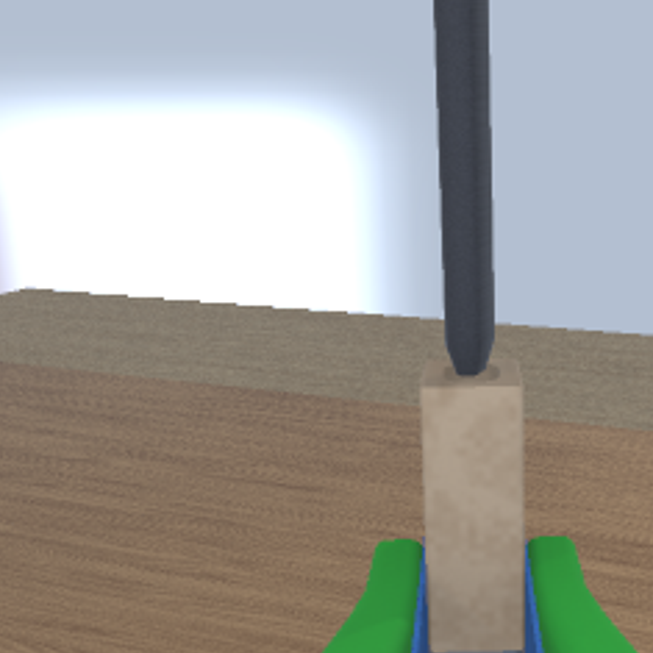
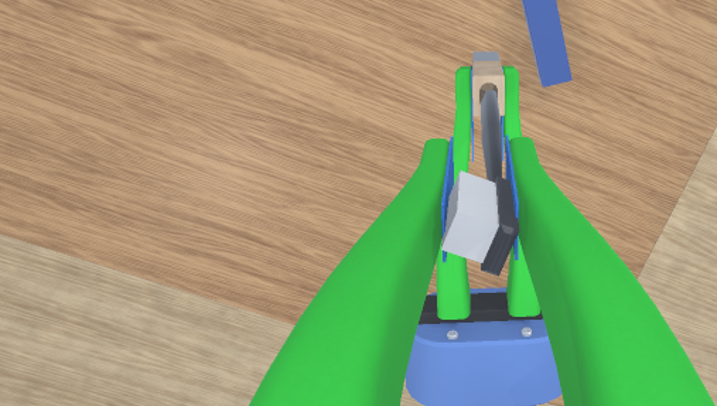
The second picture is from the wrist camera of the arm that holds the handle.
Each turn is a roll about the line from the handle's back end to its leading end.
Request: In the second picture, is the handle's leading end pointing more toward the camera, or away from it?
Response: away
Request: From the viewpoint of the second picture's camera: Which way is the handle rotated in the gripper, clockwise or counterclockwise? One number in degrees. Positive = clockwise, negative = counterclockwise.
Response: +22
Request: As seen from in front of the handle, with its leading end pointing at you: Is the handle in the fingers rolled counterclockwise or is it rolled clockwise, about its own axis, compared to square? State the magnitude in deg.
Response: counterclockwise, 22°
